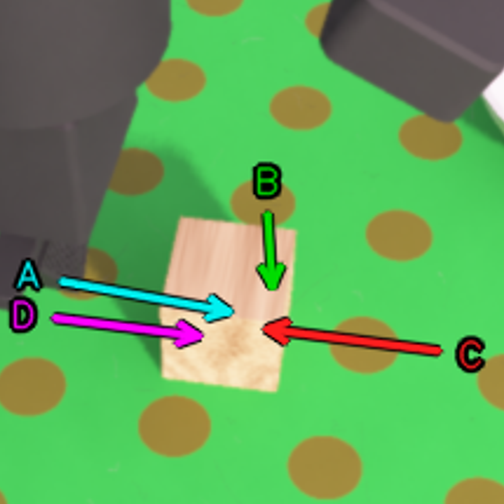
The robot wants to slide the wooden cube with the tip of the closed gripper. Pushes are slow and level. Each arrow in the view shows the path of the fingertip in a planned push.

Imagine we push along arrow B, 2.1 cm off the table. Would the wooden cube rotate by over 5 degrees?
Yes.
